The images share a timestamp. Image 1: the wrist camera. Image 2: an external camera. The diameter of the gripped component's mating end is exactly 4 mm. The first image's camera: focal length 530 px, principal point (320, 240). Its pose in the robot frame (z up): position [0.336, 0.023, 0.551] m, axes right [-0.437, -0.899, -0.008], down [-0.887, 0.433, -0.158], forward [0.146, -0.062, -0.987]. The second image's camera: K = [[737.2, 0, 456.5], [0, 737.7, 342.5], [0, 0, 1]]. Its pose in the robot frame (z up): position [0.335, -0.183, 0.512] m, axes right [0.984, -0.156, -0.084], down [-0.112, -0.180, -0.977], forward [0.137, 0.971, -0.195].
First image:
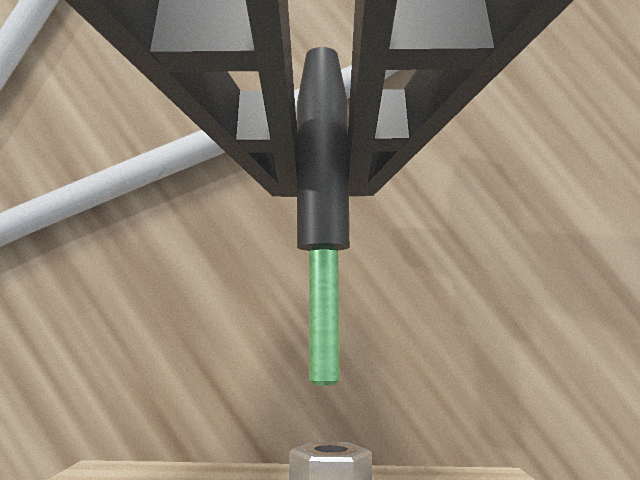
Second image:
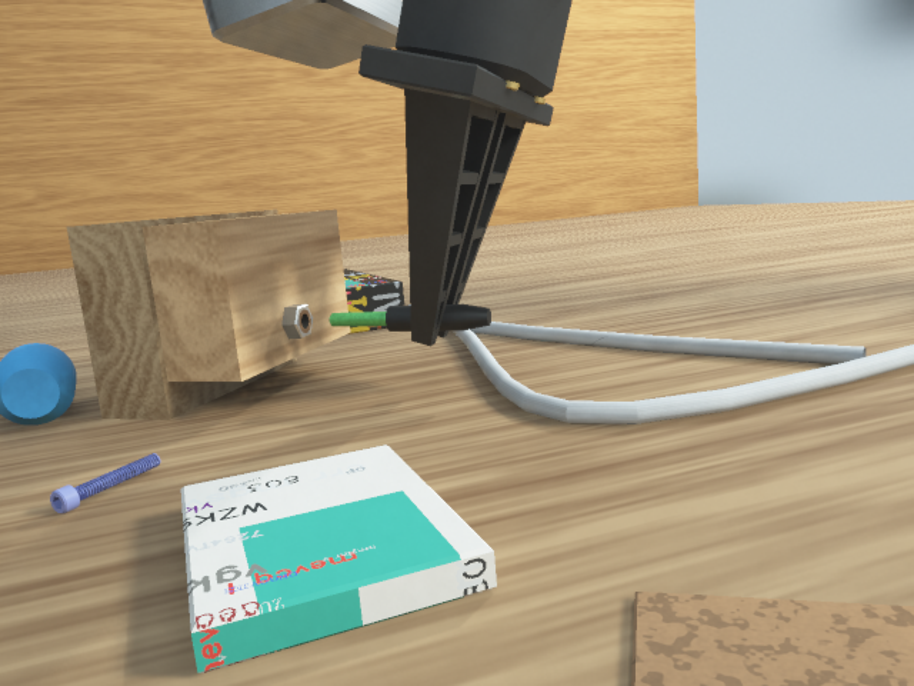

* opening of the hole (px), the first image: (330, 449)
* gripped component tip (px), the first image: (324, 384)
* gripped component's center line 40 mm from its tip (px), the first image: (322, 95)
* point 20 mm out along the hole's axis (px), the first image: (332, 291)
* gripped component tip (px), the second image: (331, 319)
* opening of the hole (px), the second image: (305, 321)
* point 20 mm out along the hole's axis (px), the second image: (368, 319)
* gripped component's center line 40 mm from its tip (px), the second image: (466, 317)
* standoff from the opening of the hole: 8.0 mm
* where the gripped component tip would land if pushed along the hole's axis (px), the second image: (306, 320)
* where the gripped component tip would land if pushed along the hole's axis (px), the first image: (323, 448)

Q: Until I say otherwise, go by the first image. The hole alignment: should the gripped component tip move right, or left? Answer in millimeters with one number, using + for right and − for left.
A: 0.9

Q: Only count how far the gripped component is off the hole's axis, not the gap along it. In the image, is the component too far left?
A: Yes

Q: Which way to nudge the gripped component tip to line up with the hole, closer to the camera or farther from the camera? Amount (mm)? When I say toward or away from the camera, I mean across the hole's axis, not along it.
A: 0.0 mm

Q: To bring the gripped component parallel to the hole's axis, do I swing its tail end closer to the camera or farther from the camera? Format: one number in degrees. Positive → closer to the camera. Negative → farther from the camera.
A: 1

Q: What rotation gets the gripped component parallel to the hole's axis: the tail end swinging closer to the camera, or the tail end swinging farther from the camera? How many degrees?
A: closer, 1 degree

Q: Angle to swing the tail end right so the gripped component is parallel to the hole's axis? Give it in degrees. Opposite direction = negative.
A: 1

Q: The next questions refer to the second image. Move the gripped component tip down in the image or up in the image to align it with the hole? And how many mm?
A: down, 0.1 mm
